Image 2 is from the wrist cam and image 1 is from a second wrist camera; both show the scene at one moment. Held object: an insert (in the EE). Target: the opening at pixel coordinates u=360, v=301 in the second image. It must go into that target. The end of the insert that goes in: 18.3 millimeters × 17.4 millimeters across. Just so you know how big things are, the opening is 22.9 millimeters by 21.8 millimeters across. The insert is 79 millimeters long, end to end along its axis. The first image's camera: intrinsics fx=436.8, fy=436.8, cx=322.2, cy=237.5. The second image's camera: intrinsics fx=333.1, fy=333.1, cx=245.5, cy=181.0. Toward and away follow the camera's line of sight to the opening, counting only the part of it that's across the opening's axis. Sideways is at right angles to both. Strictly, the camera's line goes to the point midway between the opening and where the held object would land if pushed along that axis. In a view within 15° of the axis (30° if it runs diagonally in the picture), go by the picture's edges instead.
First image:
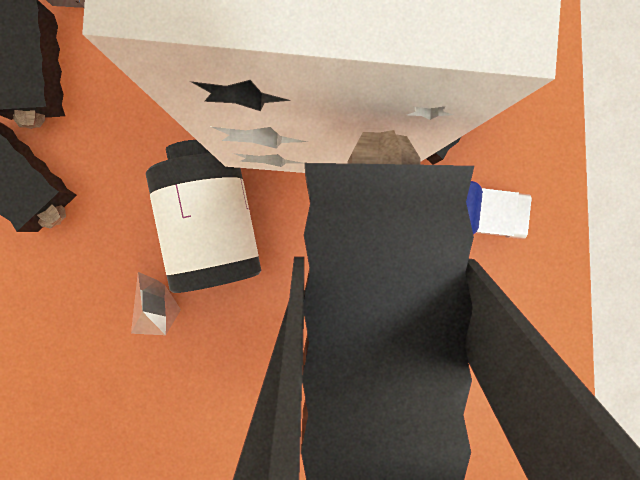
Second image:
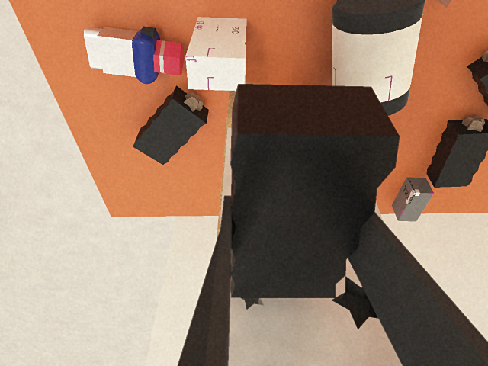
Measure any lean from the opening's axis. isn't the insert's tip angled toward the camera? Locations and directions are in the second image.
no
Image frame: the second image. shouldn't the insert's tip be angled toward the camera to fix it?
yes
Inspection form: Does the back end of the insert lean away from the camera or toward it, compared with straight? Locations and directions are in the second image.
The back end leans 2° toward the camera.
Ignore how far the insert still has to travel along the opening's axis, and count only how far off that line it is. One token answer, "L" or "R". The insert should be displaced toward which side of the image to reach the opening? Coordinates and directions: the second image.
R
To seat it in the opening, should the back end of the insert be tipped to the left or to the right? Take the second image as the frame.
right
